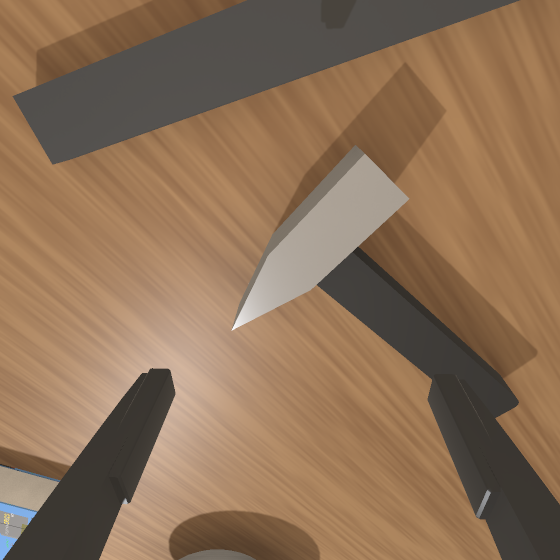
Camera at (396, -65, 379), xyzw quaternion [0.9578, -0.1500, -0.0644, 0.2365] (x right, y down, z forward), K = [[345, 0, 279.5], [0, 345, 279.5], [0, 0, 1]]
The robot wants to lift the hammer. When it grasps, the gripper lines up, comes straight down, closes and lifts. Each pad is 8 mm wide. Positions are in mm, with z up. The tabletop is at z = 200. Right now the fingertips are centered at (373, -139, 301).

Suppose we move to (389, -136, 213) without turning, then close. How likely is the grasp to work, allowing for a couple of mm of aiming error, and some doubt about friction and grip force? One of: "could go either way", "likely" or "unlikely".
likely

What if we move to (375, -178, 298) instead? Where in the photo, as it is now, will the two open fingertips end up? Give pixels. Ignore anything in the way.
(227, 448) and (444, 455)

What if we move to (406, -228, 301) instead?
(344, 522) and (545, 531)

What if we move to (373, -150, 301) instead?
(187, 405) and (433, 412)

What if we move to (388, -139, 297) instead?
(218, 363) and (474, 367)
